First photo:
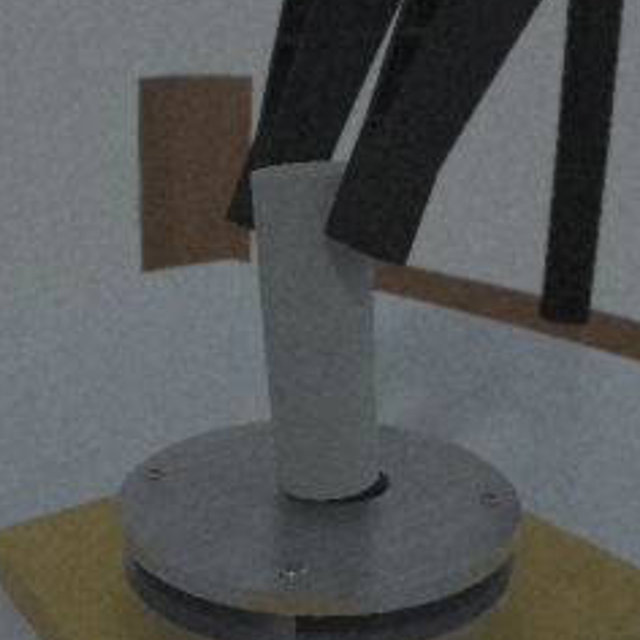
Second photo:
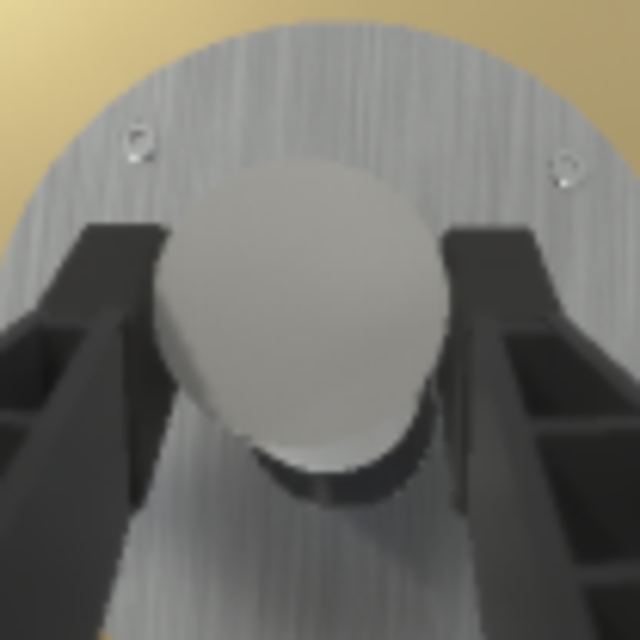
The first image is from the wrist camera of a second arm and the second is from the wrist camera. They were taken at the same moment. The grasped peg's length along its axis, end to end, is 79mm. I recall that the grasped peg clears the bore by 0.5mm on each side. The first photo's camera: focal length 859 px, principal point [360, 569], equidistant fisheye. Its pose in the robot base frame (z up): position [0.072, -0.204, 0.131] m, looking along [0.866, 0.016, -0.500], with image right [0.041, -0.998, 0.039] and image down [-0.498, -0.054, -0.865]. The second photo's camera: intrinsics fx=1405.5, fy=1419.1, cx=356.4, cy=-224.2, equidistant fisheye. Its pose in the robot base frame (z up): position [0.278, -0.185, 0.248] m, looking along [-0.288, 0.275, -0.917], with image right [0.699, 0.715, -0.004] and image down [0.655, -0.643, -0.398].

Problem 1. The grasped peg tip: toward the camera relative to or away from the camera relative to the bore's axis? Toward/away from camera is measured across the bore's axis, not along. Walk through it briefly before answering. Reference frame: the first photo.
Tip at [327, 474], bore at [338, 480]
Gap along the axis ≈ 4.1 mm
Pushed straight in, it lands at [327, 488]
Its miss has a component of 8.2 px toward the camera
Scale that way ≈ 1.55 px/mm
Offset = 8.2 / 1.55 = 5.3 mm
Final answer: toward
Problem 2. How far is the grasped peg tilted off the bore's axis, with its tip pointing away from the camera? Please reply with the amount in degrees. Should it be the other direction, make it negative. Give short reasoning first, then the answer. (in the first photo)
If it were straight, the grasped peg would be seen about 66° from end-on
It's seen about 62° from end-on
Its back end leans 66 - 62 = 4° toward the camera, so its tip points away from the camera
Final answer: 4
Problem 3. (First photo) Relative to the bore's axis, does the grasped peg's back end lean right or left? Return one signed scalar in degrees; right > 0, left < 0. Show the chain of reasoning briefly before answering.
Tip at [327, 474]
50 mm back along its center line: [316, 288]
If it were straight, that would be at [332, 284]
The difference has a component of 16.1 px left
At about 4.22 px/mm, that's 16.1 / 4.22 = 3.8 mm
Its back end leans asin(3.8 / 50) = 4° that way, so its tip points right
Final answer: -4
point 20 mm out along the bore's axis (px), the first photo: [340, 410]
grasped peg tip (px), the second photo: [327, 381]
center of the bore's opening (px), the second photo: [341, 419]
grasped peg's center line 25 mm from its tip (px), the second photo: [321, 363]
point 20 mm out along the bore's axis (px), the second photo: [339, 425]
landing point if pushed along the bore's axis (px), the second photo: [328, 380]
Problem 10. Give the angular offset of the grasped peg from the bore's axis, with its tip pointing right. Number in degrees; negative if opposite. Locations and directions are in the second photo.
0
